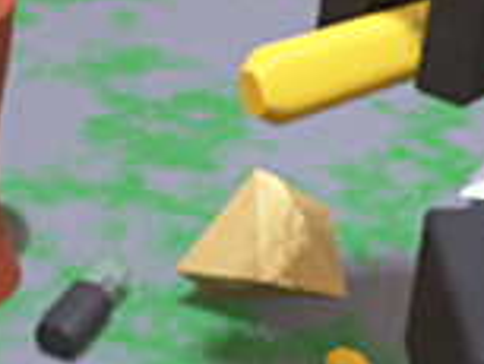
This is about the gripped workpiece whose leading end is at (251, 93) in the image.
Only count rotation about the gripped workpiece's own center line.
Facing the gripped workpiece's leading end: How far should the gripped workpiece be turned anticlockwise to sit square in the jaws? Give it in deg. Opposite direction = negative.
-30.1
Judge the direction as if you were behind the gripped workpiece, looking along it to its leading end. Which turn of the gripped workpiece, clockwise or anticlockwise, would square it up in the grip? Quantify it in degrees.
Anticlockwise, 30.1 degrees
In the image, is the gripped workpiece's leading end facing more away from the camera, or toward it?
Toward
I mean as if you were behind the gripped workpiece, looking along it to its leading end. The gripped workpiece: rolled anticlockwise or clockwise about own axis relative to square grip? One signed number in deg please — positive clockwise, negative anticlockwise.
30.1
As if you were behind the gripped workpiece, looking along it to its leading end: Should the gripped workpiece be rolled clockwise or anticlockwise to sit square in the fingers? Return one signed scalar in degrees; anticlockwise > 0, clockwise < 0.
30.1
